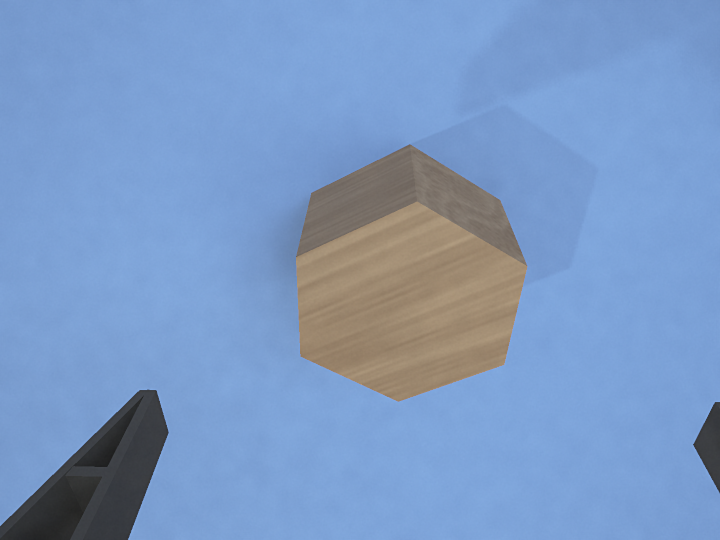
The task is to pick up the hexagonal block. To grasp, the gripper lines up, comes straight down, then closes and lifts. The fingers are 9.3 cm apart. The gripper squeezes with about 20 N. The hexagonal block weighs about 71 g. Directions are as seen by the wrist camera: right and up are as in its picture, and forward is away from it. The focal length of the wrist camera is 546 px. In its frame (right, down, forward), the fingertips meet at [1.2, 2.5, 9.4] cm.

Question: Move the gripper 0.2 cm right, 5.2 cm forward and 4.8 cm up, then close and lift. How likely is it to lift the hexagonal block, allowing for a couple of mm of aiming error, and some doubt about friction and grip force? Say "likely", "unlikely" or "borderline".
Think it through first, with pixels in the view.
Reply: Open fingertips: [240, 184] and [587, 188]
Their height above the table: 2.2 cm
Way in: clear.
The fingers overlap it by 1.6 cm from their tips.
They meet a corner or a slope.
That's too steep for friction to hold.
Answer: unlikely

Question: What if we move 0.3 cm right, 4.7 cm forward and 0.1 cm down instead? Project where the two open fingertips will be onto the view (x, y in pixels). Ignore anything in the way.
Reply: [238, 367] and [599, 375]

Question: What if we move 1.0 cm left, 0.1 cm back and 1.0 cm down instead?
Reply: [102, 469] and [644, 482]

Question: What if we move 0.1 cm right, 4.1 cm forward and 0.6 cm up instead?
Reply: [226, 346] and [603, 353]
